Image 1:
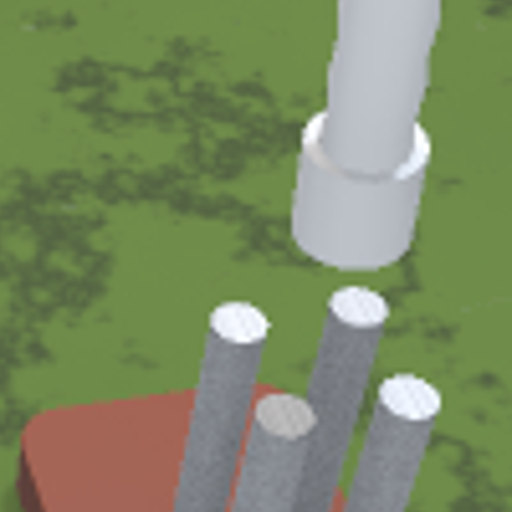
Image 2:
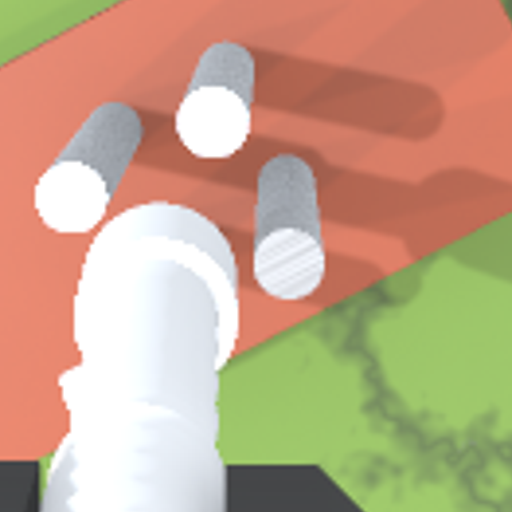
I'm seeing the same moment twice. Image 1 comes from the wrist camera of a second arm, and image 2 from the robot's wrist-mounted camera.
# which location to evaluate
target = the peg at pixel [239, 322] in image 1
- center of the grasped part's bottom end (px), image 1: (350, 231)
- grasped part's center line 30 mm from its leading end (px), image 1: (385, 30)
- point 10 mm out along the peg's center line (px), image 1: (251, 267)
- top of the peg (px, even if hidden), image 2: (148, 338)
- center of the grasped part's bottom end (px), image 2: (160, 277)
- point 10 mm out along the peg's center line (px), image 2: (141, 361)
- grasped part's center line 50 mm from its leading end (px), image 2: (140, 463)
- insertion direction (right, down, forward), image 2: [0.02, -0.13, 0.99]
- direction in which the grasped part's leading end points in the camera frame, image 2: [-0.01, -0.19, 0.98]
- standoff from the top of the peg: 2.13 cm
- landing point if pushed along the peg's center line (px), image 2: (172, 237)
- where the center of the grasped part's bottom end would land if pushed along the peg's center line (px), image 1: (318, 353)
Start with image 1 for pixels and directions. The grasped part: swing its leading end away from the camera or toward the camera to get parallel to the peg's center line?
toward
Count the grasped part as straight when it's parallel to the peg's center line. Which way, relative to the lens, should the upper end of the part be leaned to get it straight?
Away from the lens
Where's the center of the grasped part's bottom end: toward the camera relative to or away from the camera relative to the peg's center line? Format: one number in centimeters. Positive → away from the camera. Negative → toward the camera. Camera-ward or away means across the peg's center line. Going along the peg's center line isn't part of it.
-0.23
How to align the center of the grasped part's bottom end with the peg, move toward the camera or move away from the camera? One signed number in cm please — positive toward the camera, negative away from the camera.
-0.23
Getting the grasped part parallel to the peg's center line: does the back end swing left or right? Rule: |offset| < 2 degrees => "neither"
right
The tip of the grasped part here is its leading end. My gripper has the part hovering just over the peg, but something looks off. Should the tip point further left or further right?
Further left.
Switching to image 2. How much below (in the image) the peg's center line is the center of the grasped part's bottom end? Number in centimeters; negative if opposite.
-1.05
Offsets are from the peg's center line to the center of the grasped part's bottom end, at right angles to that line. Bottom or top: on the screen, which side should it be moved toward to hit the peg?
bottom
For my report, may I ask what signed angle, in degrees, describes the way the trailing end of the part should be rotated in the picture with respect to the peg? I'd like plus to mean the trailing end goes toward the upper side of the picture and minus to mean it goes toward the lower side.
+3°
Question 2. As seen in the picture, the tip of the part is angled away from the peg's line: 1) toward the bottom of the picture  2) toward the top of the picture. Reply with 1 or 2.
2
